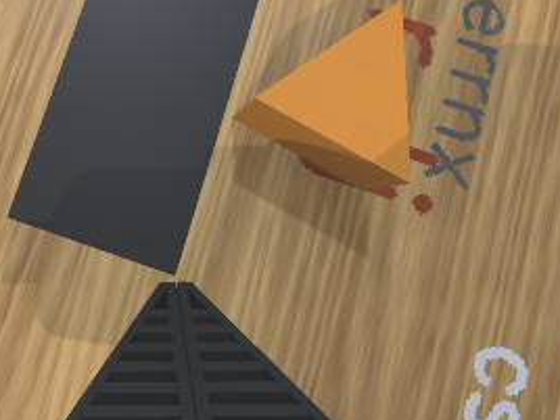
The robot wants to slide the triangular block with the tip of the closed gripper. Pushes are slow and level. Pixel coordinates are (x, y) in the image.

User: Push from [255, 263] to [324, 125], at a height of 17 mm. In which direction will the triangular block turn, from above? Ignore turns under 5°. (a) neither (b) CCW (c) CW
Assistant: a
